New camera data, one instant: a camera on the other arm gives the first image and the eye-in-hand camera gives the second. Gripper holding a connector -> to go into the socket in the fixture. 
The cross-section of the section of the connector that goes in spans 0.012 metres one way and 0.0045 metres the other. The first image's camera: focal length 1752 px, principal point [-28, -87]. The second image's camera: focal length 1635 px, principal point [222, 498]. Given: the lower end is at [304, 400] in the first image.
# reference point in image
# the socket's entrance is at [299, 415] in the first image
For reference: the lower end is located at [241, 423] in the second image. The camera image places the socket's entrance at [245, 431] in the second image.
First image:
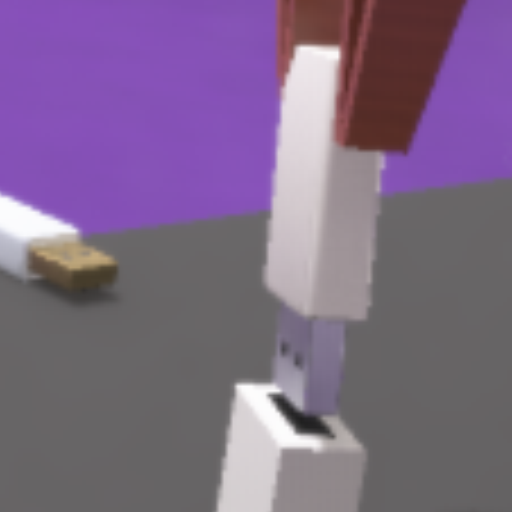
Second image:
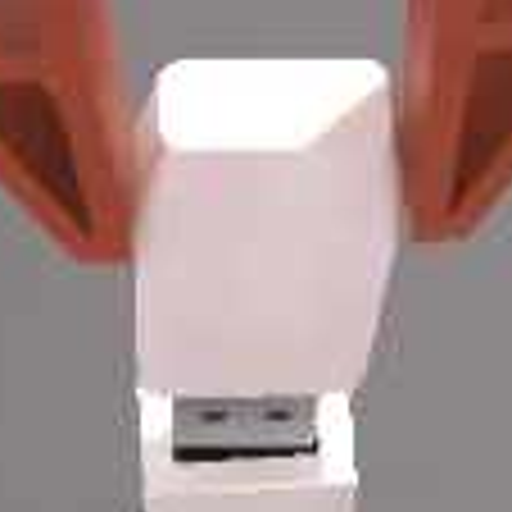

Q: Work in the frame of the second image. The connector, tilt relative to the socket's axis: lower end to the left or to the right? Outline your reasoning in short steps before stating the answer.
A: Lower end at [241, 423]
30 mm back along its center line: [263, 224]
If it were straight, that would be at [220, 236]
The difference has a component of 43.2 px to the right
At about 14.55 px/mm, that's 43.2 / 14.55 = 3.0 mm
Its rear end leans asin(3.0 / 30) = 6° that way, so its lower end points to the left
Answer: left
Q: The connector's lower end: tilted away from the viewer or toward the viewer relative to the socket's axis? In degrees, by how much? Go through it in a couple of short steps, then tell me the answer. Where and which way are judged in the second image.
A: If it were straight, the connector would be seen about 25° from end-on
It's seen about 27° from end-on
Its rear end leans 27 - 25 = 2° away from the viewer, so its lower end points toward the viewer
Answer: toward, 2°
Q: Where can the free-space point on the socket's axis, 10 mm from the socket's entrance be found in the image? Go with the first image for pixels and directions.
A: [312, 337]
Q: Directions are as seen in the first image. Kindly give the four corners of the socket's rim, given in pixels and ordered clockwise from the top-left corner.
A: [264, 392], [303, 395], [337, 438], [296, 435]
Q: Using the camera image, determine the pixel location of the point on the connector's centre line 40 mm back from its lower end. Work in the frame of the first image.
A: [335, 78]
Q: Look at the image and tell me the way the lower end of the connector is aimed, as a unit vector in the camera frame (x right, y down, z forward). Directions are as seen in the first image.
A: [-0.09, 1.00, 0.02]
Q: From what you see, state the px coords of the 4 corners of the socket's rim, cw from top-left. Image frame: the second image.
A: [170, 408], [316, 398], [320, 454], [172, 464]
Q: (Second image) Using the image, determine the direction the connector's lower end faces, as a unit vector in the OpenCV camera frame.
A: [-0.04, 0.41, 0.91]
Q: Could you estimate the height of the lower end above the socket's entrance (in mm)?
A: 2.0 mm
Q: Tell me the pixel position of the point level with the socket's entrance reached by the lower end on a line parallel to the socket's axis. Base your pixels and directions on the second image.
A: [242, 433]
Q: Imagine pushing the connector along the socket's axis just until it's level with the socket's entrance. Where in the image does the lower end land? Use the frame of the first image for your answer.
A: [301, 415]
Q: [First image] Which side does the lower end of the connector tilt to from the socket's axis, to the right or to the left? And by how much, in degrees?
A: right, 4°
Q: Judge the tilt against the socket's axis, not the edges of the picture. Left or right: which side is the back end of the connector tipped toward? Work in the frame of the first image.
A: Left
